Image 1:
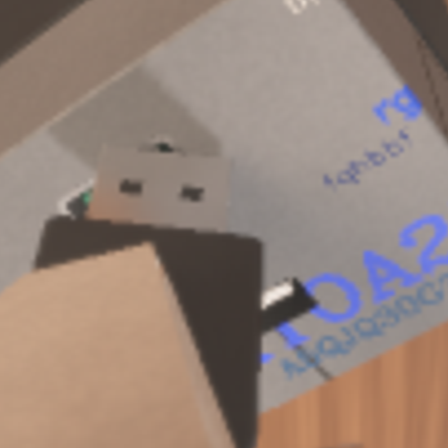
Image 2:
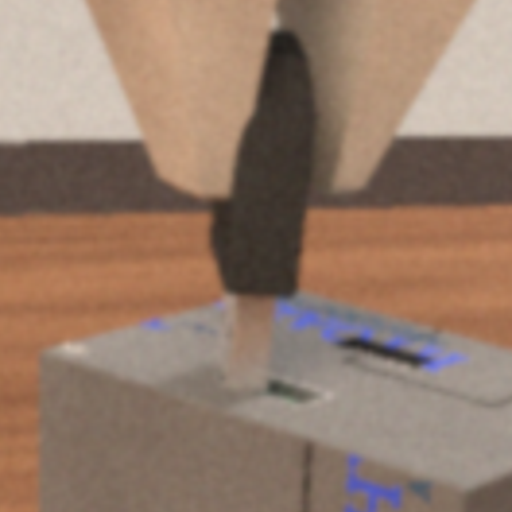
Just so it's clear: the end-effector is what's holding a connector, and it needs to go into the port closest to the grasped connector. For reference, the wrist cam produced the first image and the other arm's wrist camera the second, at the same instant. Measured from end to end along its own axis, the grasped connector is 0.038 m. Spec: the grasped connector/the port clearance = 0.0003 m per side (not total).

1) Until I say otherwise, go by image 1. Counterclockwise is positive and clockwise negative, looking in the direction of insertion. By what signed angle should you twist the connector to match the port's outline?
+43°
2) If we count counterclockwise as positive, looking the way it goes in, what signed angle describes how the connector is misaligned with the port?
-43°
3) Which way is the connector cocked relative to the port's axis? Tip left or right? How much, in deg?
Right, 2°
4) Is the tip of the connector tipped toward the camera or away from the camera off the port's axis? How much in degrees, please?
Toward, 3°
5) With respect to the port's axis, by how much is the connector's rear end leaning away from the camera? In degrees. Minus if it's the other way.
+3
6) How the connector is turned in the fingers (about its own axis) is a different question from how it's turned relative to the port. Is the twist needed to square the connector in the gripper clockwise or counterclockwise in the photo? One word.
counterclockwise
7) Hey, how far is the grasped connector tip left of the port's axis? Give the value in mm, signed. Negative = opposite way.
-3
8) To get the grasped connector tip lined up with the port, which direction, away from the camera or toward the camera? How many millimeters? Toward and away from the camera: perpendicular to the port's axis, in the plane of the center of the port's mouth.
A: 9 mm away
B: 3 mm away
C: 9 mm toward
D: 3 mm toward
B
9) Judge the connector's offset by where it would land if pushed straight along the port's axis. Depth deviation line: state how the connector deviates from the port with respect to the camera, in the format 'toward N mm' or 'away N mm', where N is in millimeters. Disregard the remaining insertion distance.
toward 3 mm
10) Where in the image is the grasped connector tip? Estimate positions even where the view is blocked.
(166, 169)
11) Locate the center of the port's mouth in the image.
(129, 190)
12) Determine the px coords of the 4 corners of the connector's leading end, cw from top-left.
(102, 143), (233, 157), (228, 195), (101, 181)
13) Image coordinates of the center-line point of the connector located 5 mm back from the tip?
(160, 205)
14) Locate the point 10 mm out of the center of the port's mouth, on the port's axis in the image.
(120, 261)
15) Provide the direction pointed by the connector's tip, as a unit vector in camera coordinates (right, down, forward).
[0.05, -0.63, 0.78]
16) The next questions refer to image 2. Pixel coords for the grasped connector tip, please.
(242, 373)
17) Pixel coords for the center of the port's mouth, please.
(272, 387)
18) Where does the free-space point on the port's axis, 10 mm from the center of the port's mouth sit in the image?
(277, 301)
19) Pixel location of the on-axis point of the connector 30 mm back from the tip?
(267, 112)
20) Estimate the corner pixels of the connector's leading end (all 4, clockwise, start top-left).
(217, 354), (255, 356), (267, 393), (227, 390)
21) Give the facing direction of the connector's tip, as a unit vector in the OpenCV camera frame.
[-0.11, 0.88, 0.47]
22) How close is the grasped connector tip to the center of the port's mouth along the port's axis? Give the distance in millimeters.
1 mm
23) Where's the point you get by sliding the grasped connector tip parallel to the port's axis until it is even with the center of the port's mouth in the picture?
(241, 377)
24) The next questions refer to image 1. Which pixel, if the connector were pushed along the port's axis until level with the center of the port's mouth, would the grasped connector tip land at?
(166, 166)
